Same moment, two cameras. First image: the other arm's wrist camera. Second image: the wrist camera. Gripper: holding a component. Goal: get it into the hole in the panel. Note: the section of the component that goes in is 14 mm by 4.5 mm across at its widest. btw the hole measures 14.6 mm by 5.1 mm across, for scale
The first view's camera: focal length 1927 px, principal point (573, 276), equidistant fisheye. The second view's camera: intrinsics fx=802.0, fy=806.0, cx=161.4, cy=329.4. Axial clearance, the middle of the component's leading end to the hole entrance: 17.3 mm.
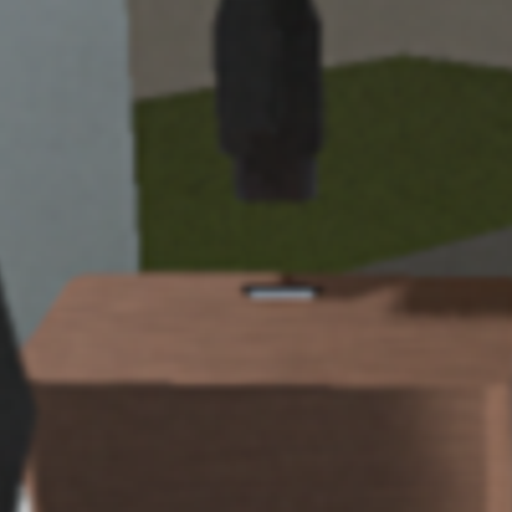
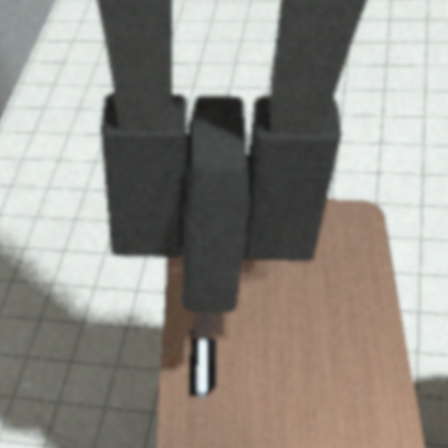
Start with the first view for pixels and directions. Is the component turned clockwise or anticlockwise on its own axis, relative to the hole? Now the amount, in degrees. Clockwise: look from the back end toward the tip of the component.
0°
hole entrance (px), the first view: (281, 290)
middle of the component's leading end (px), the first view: (275, 198)
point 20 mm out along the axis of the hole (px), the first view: (274, 182)
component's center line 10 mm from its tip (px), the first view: (272, 142)
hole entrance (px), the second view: (202, 362)
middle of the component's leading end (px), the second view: (207, 305)
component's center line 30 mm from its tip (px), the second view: (216, 168)
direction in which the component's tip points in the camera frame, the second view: [0.00, 0.59, 0.81]
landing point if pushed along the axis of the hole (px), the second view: (204, 362)
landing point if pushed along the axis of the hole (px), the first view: (281, 291)
